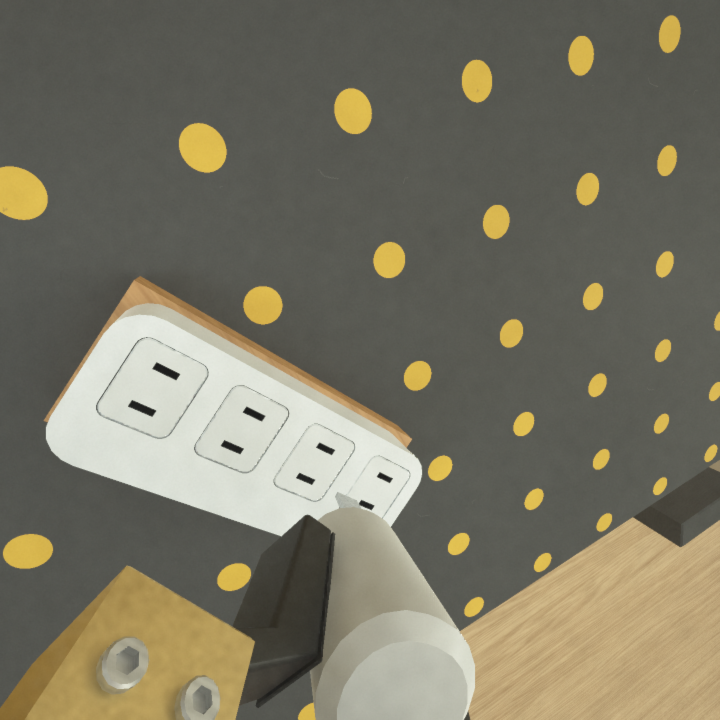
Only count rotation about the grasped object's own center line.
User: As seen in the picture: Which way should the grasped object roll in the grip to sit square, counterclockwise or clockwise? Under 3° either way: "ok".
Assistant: Clockwise
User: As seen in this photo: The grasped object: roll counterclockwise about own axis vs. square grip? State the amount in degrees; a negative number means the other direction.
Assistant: 13
